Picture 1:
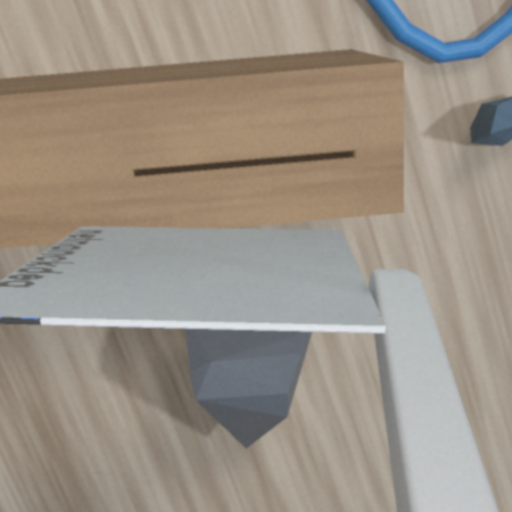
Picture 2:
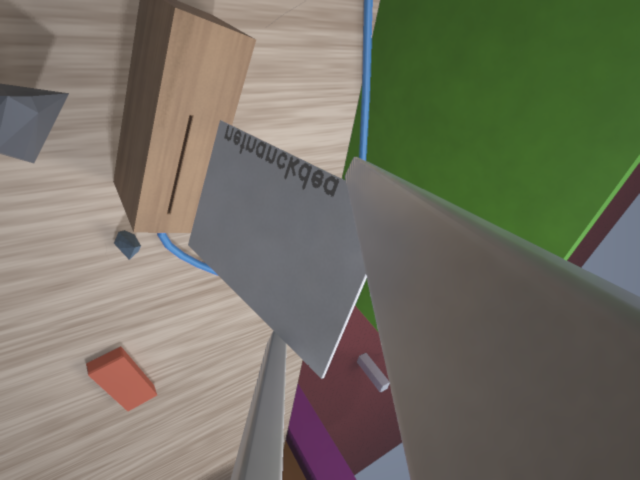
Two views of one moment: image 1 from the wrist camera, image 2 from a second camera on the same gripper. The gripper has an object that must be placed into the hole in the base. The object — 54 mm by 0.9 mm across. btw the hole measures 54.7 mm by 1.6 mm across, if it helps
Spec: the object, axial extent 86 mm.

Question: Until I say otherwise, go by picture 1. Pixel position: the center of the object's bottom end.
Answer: (210, 230)
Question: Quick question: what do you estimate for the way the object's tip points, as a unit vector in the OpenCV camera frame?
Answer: [0.10, -0.23, 0.97]
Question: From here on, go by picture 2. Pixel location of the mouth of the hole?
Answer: (179, 167)
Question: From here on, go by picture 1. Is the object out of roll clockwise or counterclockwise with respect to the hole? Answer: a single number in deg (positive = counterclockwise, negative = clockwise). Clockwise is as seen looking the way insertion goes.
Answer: -4
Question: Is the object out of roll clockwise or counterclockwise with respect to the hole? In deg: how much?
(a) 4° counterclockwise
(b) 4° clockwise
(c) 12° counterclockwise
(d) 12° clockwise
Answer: b
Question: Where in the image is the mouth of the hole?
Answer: (244, 164)
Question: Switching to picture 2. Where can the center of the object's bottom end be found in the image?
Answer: (203, 185)
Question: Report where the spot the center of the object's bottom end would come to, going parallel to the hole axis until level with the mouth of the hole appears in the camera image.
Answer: (173, 142)
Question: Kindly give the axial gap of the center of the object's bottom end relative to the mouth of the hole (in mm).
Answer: 42.7
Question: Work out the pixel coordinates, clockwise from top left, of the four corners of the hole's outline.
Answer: (189, 116), (192, 117), (170, 212), (167, 212)
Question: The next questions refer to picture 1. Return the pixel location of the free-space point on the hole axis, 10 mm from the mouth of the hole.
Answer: (249, 170)
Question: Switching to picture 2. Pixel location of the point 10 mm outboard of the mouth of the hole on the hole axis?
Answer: (185, 177)
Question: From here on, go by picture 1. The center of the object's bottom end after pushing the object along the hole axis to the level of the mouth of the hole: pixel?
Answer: (194, 191)
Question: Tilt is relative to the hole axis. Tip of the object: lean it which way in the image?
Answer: Left
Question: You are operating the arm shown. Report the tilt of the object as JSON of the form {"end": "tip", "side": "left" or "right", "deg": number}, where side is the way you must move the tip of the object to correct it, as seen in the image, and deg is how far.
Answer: {"end": "tip", "side": "left", "deg": 9}
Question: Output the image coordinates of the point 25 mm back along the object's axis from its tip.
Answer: (200, 248)
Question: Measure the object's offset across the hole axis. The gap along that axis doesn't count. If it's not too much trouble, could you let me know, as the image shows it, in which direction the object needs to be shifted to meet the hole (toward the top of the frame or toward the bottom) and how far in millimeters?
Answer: Toward the top of the frame, 6.6 mm
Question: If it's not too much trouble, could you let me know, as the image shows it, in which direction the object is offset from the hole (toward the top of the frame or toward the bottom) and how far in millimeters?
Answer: Toward the bottom of the frame, 6.6 mm
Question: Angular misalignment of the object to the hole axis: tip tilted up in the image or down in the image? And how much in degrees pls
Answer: 5° down
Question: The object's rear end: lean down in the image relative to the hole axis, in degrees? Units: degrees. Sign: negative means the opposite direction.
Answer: -5
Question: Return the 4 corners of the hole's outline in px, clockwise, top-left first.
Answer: (136, 170), (351, 151), (351, 157), (137, 176)
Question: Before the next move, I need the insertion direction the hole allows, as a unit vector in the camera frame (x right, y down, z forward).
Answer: [-0.06, -0.32, 0.94]
